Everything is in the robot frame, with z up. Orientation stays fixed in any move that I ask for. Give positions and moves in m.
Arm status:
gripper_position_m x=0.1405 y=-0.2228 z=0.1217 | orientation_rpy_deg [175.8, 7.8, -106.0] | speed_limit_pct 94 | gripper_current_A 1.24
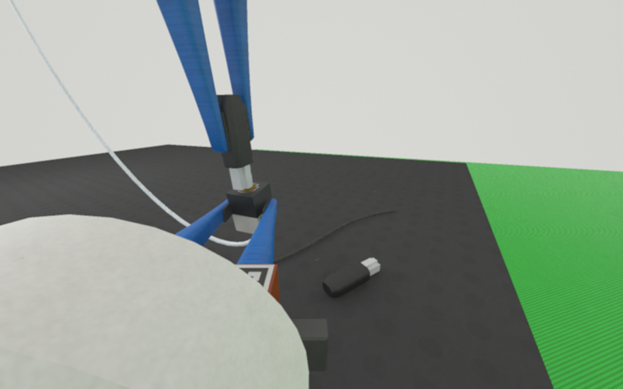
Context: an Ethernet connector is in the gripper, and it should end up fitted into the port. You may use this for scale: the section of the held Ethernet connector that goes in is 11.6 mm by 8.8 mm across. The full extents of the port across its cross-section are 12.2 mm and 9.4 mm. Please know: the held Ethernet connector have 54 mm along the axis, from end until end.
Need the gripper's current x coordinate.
0.1405
